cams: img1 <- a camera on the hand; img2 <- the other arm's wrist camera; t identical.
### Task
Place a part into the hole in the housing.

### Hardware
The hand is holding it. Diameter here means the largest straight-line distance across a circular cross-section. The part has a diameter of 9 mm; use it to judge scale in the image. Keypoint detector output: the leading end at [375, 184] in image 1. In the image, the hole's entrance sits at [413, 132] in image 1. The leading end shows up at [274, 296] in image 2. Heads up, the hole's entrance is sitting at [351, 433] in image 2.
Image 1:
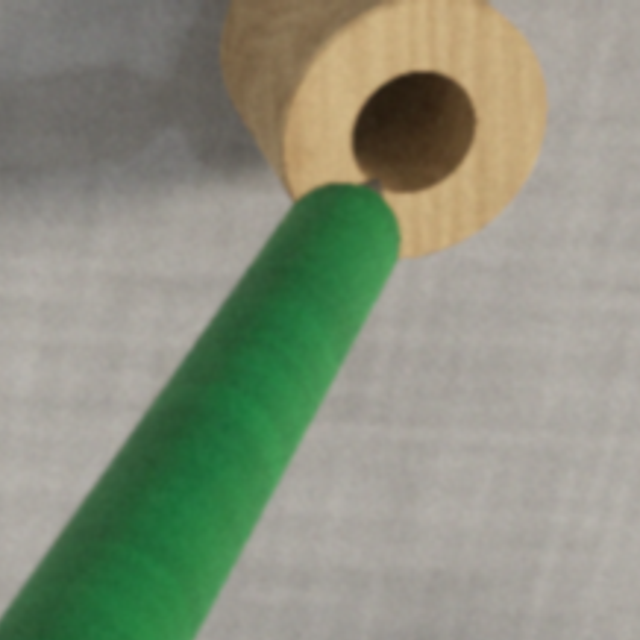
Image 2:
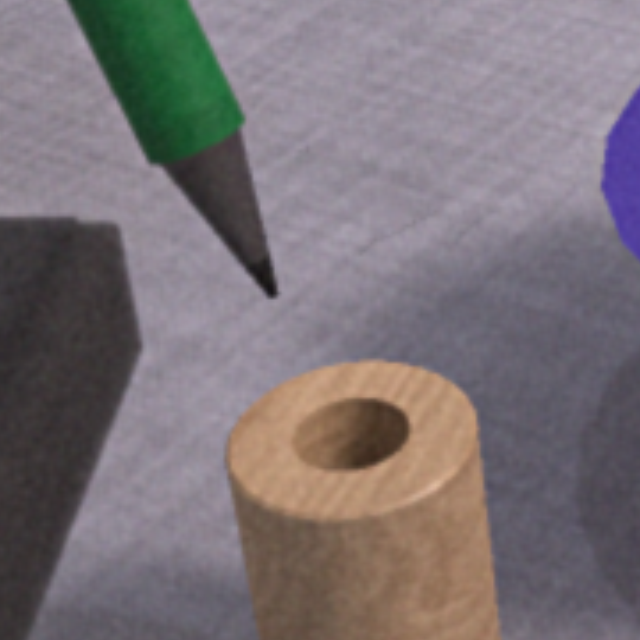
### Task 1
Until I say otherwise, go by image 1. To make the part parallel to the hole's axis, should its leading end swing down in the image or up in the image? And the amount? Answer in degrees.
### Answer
1° up
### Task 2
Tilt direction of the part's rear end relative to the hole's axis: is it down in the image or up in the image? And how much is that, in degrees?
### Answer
1° up
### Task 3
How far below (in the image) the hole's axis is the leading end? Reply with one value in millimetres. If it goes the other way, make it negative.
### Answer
0
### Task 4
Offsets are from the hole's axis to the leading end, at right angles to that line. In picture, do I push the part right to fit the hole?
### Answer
Yes
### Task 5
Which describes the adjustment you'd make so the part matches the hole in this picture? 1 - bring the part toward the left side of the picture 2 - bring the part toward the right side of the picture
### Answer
2
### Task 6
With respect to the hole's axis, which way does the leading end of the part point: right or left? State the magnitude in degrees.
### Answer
22° right
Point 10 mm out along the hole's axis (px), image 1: [442, 168]
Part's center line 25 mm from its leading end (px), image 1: [316, 279]
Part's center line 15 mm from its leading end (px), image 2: [200, 147]
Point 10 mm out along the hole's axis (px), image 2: [338, 344]
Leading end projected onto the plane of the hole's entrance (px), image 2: [294, 417]
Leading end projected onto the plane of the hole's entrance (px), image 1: [340, 134]
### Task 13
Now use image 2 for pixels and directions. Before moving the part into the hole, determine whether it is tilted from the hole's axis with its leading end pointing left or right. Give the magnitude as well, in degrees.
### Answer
16° right
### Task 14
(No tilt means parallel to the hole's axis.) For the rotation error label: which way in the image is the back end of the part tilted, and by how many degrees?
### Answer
Left, 16°
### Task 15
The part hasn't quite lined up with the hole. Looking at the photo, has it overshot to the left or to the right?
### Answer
It has overshot to the left.
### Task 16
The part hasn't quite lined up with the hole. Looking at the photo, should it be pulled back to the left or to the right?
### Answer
It should be pulled back to the right.
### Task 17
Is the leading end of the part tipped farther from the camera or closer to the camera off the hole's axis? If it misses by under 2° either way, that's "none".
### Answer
Closer
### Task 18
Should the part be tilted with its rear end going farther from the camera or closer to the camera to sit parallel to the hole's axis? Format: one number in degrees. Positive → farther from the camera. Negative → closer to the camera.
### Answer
-16
